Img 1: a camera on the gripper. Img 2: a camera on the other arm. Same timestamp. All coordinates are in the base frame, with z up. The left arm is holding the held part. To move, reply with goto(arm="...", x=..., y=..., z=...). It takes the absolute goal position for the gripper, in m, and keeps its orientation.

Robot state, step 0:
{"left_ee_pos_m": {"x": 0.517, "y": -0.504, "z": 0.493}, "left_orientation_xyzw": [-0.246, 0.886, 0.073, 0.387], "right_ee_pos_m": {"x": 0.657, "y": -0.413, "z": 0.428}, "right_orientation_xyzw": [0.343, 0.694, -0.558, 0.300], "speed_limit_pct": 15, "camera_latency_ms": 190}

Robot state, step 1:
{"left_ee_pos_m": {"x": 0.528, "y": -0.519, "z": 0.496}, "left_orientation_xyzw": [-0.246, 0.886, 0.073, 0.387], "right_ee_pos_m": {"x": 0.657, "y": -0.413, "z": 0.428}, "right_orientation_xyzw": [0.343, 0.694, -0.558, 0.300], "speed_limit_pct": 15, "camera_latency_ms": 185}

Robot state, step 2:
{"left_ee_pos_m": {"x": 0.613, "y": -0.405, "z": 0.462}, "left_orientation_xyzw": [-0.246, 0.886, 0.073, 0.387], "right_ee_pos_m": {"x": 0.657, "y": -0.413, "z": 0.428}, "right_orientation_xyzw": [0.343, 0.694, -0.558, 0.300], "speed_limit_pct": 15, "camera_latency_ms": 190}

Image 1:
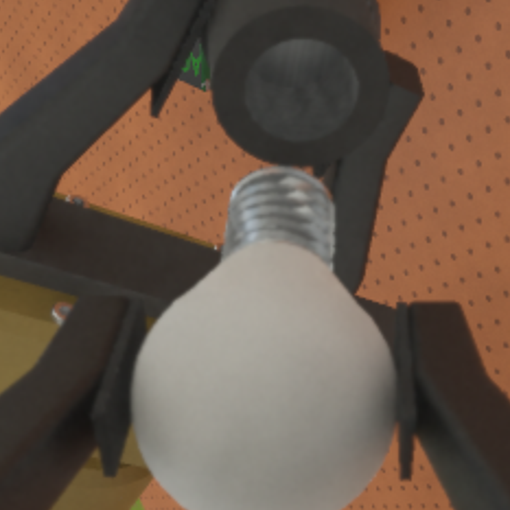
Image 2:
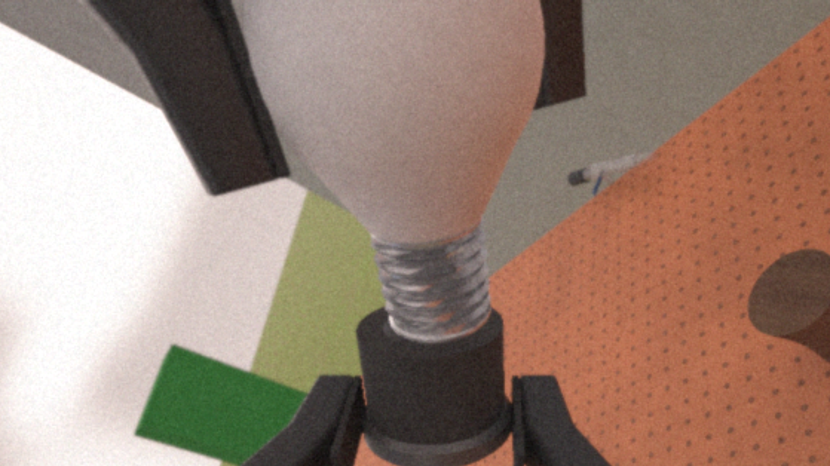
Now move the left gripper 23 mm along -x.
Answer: goto(arm="left", x=0.590, y=-0.405, z=0.462)

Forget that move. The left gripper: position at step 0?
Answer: {"x": 0.517, "y": -0.504, "z": 0.493}

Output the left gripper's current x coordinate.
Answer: 0.613
